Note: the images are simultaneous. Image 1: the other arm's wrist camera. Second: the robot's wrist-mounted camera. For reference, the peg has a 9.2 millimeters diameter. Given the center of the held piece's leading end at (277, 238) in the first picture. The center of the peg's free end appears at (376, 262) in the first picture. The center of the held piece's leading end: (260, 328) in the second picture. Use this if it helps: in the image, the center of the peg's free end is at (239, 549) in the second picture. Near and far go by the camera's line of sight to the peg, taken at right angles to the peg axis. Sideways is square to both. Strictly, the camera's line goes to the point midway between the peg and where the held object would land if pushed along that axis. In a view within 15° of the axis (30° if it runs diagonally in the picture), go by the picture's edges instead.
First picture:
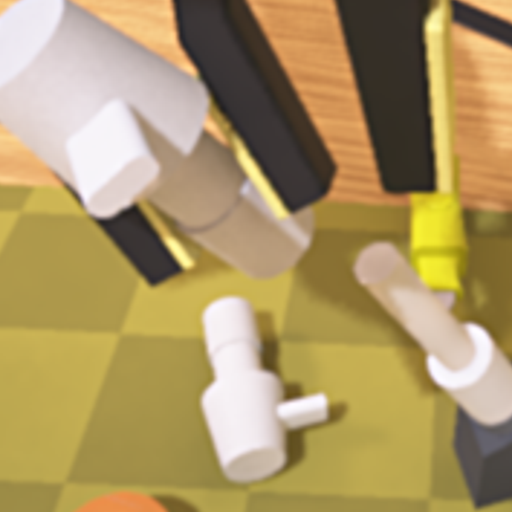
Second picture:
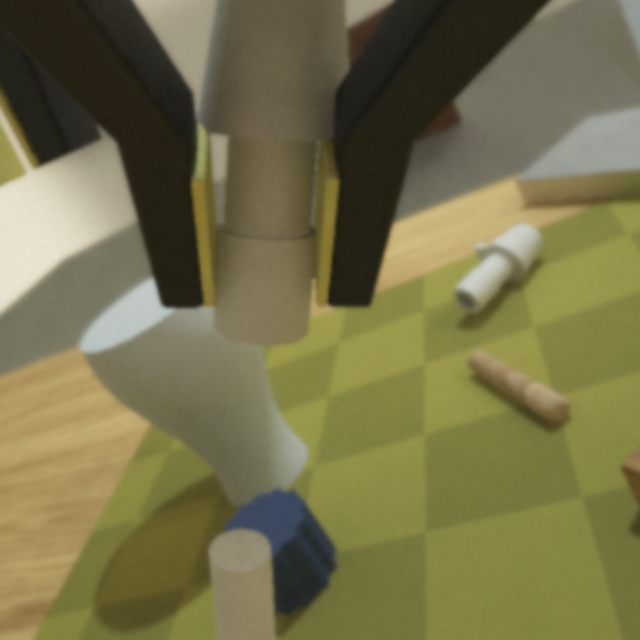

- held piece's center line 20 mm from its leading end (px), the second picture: (268, 198)

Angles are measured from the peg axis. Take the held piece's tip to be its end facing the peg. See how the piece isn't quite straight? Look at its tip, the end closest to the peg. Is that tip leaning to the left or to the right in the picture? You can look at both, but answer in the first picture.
Right

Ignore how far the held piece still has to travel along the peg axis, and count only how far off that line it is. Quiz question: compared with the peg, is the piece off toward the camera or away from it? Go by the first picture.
Toward it
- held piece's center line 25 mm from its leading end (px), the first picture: (166, 155)
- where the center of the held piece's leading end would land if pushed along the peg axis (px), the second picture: (269, 499)
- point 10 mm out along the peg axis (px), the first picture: (351, 236)
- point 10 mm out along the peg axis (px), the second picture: (235, 492)
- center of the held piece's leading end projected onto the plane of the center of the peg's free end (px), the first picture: (365, 323)
